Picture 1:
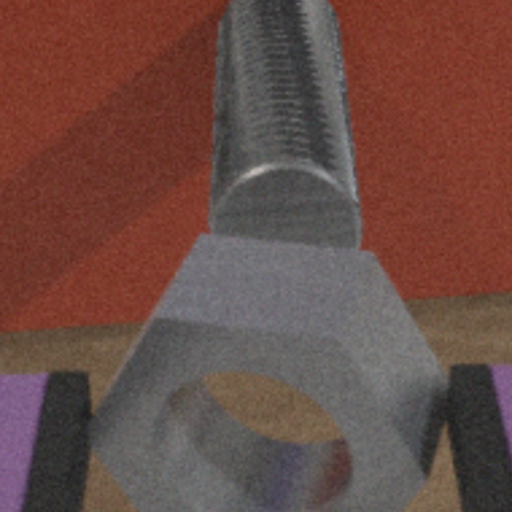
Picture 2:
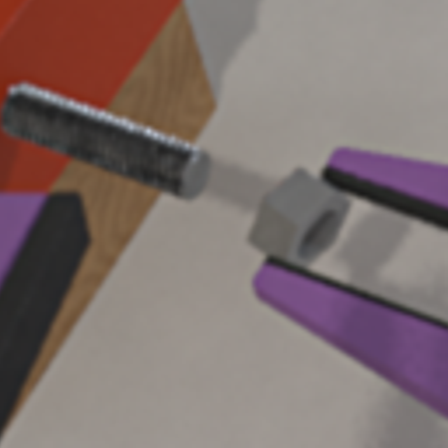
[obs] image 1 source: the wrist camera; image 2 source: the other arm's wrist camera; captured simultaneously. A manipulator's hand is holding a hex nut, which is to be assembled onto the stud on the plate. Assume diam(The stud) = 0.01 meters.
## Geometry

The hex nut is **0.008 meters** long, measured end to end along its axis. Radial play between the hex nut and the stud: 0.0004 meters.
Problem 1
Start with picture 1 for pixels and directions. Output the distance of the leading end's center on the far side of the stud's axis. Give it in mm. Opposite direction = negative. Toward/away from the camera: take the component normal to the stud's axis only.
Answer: 0.0
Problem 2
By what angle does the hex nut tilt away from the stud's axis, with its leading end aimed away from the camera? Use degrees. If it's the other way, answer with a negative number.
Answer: -5
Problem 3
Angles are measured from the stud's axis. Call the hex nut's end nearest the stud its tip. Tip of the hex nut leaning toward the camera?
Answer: Yes
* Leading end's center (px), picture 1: (290, 365)
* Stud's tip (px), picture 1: (285, 235)
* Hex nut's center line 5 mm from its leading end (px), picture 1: (267, 418)
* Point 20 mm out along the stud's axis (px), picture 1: (291, 394)
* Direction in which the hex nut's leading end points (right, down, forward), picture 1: [0.24, -0.62, 0.74]
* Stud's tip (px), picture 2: (198, 176)
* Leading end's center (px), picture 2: (281, 207)
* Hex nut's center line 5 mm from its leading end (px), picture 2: (303, 223)
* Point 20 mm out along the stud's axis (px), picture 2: (298, 213)
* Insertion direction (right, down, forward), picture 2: [-0.92, -0.34, 0.18]
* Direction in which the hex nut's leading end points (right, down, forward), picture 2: [-0.79, -0.57, 0.22]
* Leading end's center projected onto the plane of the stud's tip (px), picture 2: (198, 176)
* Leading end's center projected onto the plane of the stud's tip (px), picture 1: (285, 235)
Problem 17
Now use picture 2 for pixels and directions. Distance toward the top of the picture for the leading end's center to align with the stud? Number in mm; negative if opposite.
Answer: 0.0
